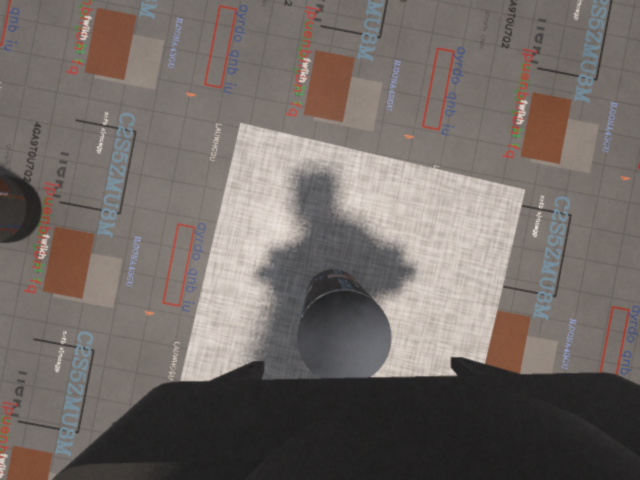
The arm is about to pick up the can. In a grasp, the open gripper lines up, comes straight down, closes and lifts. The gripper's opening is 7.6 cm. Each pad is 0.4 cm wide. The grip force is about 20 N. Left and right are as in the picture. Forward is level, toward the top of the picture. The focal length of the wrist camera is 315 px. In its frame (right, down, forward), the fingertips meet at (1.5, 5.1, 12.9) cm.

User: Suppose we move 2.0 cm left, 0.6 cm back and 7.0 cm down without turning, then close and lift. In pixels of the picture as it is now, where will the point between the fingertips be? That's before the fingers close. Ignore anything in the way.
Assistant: (311, 330)

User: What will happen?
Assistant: A finger hits the can on the way in.
